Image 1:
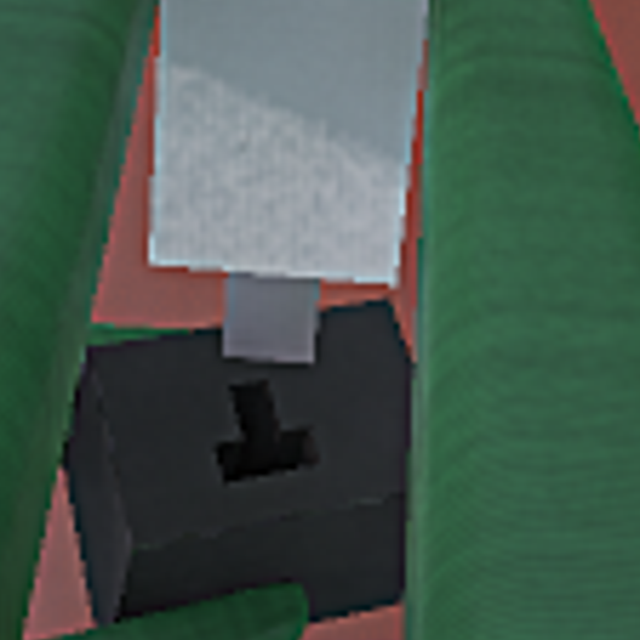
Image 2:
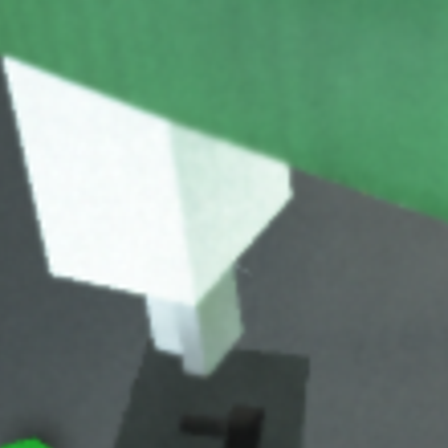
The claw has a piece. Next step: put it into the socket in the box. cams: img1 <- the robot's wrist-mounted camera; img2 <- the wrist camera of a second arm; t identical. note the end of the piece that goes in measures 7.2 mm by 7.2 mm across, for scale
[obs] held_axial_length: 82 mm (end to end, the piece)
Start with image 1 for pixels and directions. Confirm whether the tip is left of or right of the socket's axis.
Left
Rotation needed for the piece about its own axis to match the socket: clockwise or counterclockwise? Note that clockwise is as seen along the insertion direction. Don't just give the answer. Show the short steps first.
Across its tip, its midline runs from (226, 322) to (315, 329)
Matched to the socket, that would run from (227, 335) to (313, 316)
So it's rolled about 21° clockwise
So: Counterclockwise
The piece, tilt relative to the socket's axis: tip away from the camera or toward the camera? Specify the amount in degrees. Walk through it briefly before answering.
Tip at (271, 326)
30 mm back along its center line: (295, 34)
If it were straight, that would be at (339, 73)
The difference has a component of 28.7 px away from the camera
At about 10.13 px/mm, that's 28.7 / 10.13 = 2.8 mm
Its rear end leans asin(2.8 / 30) = 5° that way, so its tip points toward the camera
So: Toward, 5 degrees
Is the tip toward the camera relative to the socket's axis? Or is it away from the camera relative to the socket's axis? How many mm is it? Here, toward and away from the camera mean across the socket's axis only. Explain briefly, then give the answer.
Image 1: tip at (271, 326), socket at (260, 427)
Image 2: tip at (193, 349), socket at (220, 427)
Let g be the gap along the axis, d the offset away from image 1's camera, and s the offset to the right in image 1
s ≈ -1.3 mm
In image 1 it looks 7.4 mm out along the axis: 0.56 g + 0.83 d + 0.01 s = 7.4
In image 2 it looks 7.5 mm out along the axis: 0.8 g + 0.34 d + 0.49 s = 7.5
Solving: g = 8.9 mm, d = 2.9 mm
So: Away, 2.9 mm
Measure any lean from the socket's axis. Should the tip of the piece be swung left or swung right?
It should be swung left.
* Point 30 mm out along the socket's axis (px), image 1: (326, 187)
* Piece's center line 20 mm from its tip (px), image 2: (164, 172)
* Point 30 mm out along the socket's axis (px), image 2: (233, 160)
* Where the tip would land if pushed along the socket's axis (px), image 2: (190, 423)
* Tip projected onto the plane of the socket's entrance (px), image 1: (253, 393)
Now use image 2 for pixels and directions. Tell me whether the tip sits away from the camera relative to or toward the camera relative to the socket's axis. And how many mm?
Away, 0.6 mm
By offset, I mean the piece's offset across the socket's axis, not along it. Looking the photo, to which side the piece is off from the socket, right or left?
Left
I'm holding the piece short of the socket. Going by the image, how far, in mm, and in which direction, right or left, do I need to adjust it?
3.1 mm, right
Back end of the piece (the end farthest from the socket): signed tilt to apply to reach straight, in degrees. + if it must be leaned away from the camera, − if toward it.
3°
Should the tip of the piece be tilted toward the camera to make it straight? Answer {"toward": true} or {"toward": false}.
{"toward": true}
